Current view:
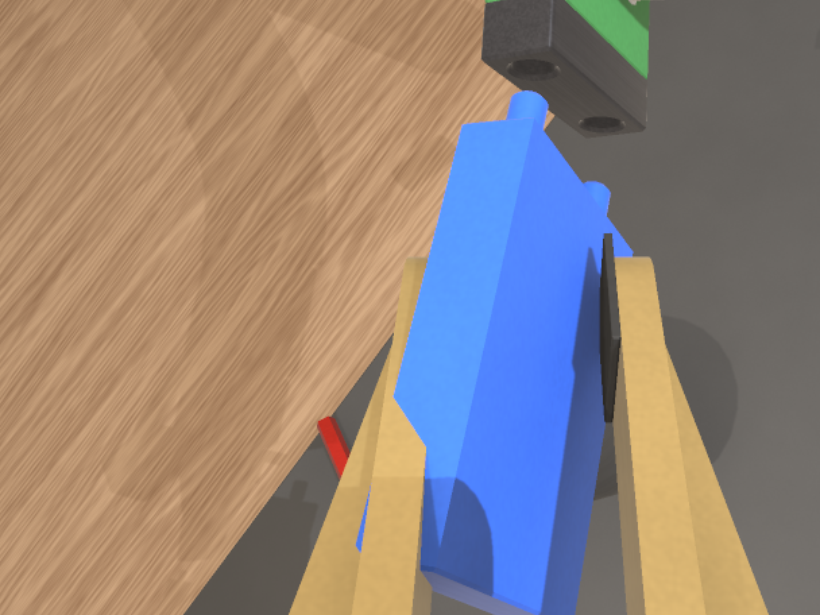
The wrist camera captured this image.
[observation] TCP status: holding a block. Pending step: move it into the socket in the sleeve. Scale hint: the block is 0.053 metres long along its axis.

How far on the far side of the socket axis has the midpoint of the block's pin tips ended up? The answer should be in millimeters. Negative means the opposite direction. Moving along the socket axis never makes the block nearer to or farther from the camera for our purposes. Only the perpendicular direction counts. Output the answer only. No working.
-4.5
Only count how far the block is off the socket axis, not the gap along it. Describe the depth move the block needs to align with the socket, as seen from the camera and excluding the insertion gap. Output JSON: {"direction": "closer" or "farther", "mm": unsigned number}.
{"direction": "farther", "mm": 4.5}
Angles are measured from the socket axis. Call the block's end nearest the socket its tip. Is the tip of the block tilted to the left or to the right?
The tip is tilted to the right.
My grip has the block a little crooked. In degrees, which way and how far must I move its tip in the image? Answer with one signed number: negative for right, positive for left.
8°
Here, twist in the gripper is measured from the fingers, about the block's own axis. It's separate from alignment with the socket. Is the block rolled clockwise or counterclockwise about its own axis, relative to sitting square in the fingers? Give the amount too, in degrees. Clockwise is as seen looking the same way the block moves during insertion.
25° counterclockwise
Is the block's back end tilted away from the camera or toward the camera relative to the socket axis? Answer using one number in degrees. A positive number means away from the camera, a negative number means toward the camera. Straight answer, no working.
-12
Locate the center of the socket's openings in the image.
(569, 99)
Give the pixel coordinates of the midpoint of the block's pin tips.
(564, 145)
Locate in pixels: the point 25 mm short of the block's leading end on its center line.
(525, 338)
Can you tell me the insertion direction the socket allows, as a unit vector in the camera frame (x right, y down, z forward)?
[0.05, -0.97, 0.22]
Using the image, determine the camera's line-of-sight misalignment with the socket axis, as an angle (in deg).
69
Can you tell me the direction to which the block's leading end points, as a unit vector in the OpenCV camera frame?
[0.19, -0.89, 0.42]
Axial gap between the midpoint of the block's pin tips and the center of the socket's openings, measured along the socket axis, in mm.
7.7 mm
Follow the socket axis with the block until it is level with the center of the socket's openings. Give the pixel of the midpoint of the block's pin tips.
(567, 85)
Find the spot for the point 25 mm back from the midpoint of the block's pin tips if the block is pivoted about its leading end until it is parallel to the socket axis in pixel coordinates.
(554, 352)
